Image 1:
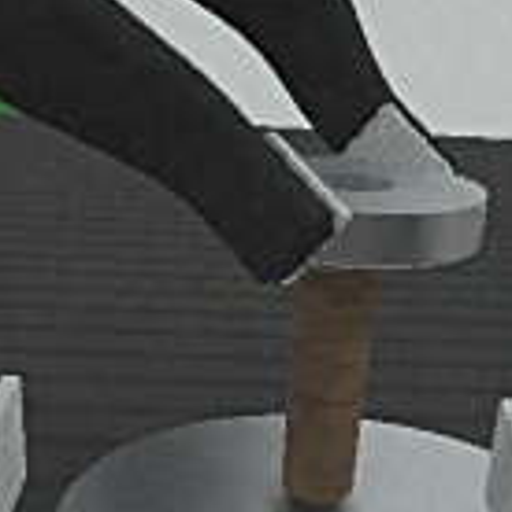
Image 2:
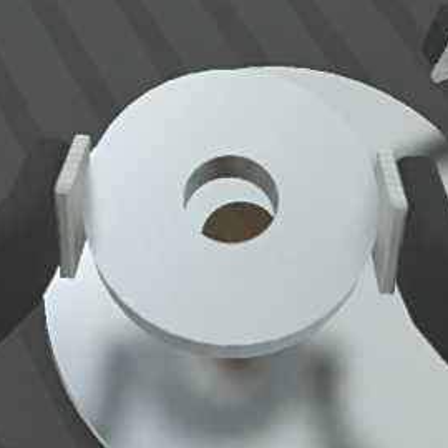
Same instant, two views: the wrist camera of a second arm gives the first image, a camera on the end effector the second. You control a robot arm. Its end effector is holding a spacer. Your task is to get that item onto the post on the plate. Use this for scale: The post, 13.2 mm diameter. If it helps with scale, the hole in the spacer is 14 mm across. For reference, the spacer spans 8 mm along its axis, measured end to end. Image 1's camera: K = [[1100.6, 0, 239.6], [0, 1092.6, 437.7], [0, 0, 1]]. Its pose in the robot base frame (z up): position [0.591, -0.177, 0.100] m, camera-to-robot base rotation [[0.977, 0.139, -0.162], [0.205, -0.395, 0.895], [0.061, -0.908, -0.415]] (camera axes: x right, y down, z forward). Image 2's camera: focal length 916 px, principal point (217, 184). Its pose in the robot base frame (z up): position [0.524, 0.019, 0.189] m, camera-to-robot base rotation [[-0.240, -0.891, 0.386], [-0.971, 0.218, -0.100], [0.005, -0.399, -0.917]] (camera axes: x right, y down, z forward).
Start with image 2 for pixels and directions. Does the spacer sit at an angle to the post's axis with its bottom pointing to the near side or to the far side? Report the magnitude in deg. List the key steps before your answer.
If it were straight, the spacer would be seen about 21° from end-on
It's seen about 21° from end-on
Its tail end leans 21 - 21 = 0°
Answer: 0°
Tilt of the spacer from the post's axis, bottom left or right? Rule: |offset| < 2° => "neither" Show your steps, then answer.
Bottom at (229, 219)
10 mm back along its center line: (231, 194)
If it were straight, that would be at (230, 194)
The difference has a component of 0.6 px right
At about 6.93 px/mm, that's 0.6 / 6.93 = 0.1 mm
Its tail end leans asin(0.1 / 10) = 1° that way, so its bottom points left
Answer: neither
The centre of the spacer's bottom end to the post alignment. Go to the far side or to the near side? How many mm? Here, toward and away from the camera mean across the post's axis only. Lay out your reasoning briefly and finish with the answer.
Image 2: bottom at (229, 219), post at (241, 234)
Image 1: bottom at (347, 232), post at (338, 269)
Let g be the gap along the axis, d the offset away from image 2's camera, and s the offset to the right in image 2
s ≈ -2.0 mm
In image 2 it looks 2.2 mm out along the axis: 0.35 g + 0.94 d + 0.02 s = 2.2
In image 1 it looks 6.3 mm out along the axis: 0.96 g - 0.11 d - 0.24 s = 6.3
Solving: g = 6.1 mm, d = 0.1 mm
Answer: Near side, 0.1 mm
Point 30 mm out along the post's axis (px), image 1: (357, 83)
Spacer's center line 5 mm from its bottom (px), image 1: (350, 202)
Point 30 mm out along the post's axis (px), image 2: (248, 153)
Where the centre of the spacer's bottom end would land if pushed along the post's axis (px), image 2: (228, 233)
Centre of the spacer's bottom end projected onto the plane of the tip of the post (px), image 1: (344, 267)
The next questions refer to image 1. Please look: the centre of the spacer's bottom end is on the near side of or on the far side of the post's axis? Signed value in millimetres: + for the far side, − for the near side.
1.8
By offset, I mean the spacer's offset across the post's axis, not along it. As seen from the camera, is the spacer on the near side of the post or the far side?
far
